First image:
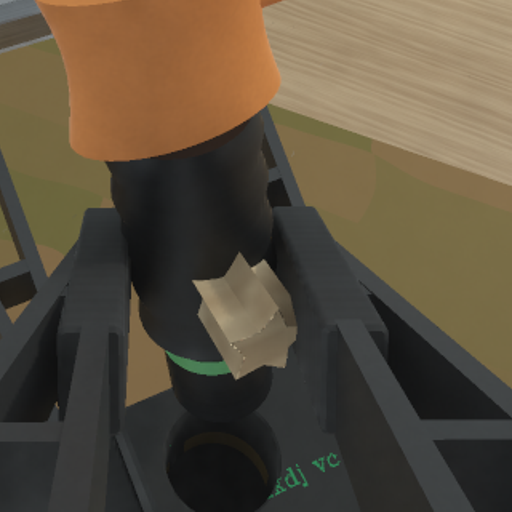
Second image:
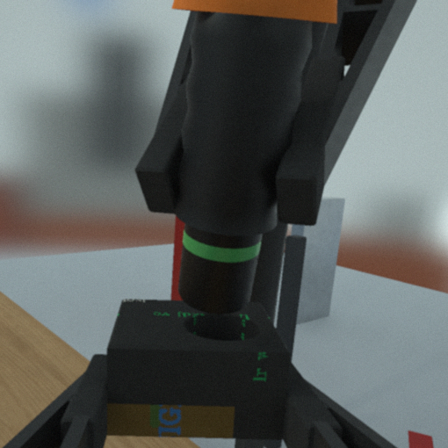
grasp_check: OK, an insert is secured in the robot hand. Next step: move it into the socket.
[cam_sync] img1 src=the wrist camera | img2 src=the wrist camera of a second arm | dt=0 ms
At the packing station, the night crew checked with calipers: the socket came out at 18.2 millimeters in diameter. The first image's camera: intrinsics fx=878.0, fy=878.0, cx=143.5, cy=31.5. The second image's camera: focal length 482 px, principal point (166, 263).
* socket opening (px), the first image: (221, 456)
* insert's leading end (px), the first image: (222, 378)
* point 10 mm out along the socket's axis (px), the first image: (225, 432)
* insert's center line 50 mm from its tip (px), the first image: (182, 137)
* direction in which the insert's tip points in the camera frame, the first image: [0.15, 0.82, 0.55]
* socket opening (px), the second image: (222, 325)
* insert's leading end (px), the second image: (213, 295)
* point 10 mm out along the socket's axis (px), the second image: (224, 285)
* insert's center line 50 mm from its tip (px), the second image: (249, 48)
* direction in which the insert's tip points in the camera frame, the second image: [-0.08, 0.89, 0.45]
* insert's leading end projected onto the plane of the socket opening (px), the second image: (211, 337)
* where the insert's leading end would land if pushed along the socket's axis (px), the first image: (218, 404)

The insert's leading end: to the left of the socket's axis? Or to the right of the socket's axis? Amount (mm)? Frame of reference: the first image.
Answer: left, 1.7 mm

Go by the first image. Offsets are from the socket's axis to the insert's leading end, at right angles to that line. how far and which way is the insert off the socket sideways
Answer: 1.7 mm left

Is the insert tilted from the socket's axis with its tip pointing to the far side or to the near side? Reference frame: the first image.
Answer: near side

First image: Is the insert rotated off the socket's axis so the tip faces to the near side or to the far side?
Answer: near side

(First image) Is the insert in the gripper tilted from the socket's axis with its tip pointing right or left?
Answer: right

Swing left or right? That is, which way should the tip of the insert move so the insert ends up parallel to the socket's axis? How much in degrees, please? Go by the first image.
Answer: left, 10 deg

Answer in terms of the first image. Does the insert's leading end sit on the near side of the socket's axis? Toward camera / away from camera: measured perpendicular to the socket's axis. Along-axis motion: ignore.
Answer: no

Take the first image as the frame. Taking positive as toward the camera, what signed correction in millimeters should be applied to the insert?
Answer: +8.2 mm
